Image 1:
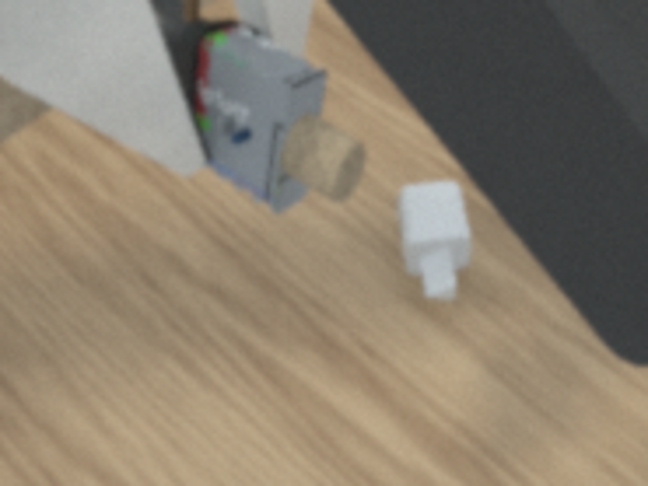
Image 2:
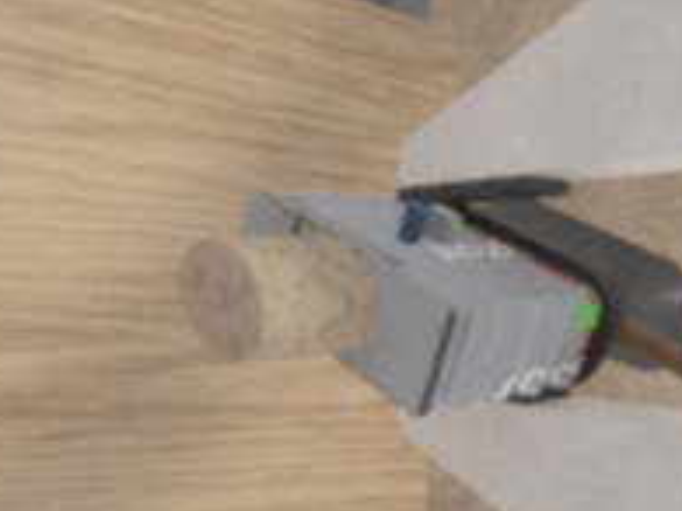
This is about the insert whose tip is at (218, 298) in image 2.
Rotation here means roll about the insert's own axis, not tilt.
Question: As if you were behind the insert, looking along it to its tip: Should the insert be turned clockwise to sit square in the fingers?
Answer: yes
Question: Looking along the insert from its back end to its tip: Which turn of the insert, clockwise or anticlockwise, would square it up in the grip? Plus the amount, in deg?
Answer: 24° clockwise
